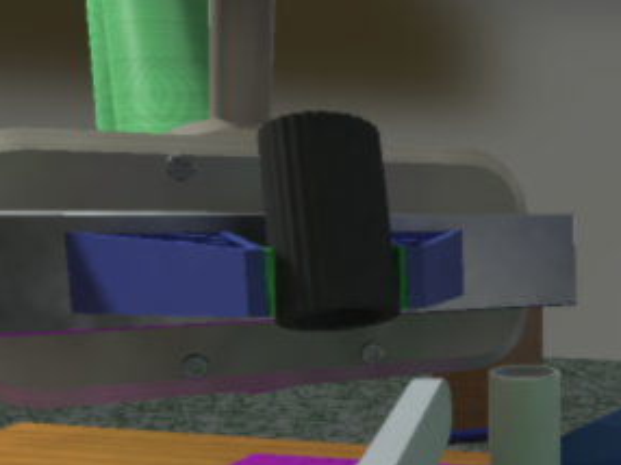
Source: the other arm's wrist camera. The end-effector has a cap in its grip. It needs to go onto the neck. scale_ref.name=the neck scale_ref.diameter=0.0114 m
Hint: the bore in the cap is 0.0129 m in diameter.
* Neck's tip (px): [524, 371]
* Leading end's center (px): [339, 318]
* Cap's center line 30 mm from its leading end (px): [319, 136]
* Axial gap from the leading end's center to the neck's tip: 8.5 mm
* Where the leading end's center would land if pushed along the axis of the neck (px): [342, 372]
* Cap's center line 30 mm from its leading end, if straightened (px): [331, 119]
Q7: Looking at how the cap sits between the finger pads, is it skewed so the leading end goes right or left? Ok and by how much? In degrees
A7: Left, 1 degree
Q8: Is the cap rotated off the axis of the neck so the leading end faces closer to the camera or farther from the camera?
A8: Closer
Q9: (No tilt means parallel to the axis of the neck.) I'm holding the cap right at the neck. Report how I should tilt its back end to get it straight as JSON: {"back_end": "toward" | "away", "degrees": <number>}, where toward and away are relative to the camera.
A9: {"back_end": "toward", "degrees": 20}
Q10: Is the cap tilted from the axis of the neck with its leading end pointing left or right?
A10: Right
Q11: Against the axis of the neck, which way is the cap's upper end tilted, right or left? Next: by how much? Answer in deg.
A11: Left, 5 degrees
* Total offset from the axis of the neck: 28.2 mm
